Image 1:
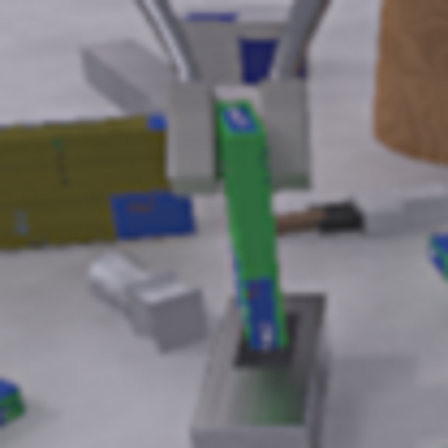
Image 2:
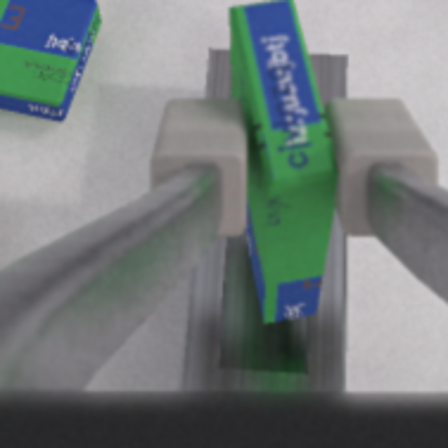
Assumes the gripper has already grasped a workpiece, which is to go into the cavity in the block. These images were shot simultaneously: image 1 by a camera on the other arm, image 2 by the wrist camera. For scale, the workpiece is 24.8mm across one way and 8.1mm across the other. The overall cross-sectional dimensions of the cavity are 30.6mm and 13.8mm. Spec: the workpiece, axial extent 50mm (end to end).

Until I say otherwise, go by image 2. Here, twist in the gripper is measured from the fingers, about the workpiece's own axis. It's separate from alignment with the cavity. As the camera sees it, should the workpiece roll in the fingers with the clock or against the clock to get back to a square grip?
with the clock
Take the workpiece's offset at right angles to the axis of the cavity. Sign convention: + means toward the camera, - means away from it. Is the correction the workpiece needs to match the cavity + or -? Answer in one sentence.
The correction is +.
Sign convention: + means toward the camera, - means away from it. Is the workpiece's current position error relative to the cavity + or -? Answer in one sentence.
The error is -.
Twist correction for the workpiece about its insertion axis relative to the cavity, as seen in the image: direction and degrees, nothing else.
clockwise 14.1°
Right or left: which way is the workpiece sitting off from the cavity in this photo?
right
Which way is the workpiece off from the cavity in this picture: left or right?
right
